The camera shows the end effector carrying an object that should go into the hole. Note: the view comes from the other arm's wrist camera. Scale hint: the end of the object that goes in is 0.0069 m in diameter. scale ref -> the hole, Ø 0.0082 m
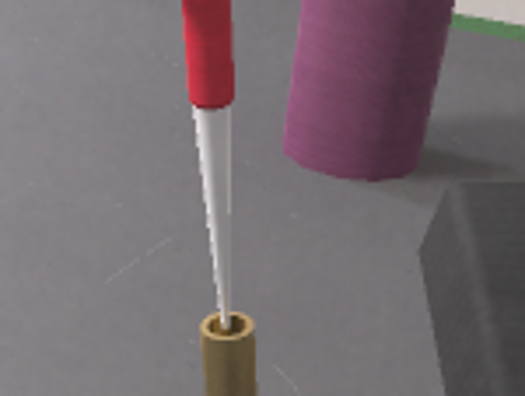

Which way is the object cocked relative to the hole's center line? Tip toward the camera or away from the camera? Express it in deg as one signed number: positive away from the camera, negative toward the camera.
0
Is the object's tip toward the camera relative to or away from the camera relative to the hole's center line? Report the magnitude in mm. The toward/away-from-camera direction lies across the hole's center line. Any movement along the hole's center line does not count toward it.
Toward, 1 mm
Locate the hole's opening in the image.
(227, 325)
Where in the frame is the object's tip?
(225, 326)
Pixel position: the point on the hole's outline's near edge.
(227, 336)
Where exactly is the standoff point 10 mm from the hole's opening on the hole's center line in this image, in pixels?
(224, 283)
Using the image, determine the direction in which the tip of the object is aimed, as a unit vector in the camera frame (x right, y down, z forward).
[0.09, 0.86, 0.50]
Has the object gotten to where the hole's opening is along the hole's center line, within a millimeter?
Yes
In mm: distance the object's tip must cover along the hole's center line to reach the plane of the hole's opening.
0 mm
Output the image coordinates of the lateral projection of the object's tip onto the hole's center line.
(227, 324)
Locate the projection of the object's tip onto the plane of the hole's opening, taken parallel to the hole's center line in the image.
(225, 327)
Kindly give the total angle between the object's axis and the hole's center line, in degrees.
0 degrees
